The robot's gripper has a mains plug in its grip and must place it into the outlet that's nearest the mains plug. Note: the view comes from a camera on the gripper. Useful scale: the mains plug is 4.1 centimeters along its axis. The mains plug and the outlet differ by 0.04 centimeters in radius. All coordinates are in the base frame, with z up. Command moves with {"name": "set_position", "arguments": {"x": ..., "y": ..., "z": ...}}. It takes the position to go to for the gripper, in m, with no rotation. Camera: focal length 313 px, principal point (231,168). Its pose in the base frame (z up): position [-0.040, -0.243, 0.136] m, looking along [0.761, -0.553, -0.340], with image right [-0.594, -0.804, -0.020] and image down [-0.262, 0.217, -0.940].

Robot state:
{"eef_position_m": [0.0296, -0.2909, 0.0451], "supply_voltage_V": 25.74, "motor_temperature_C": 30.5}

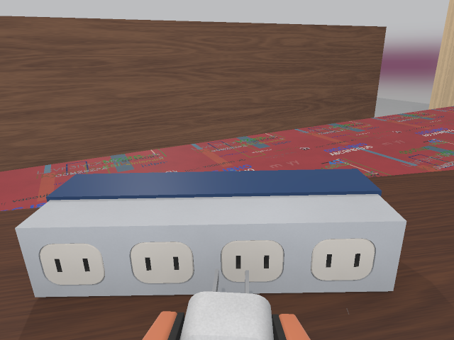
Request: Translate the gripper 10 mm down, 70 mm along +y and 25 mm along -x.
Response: {"name": "set_position", "arguments": {"x": 0.0046, "y": -0.2209, "z": 0.0351}}
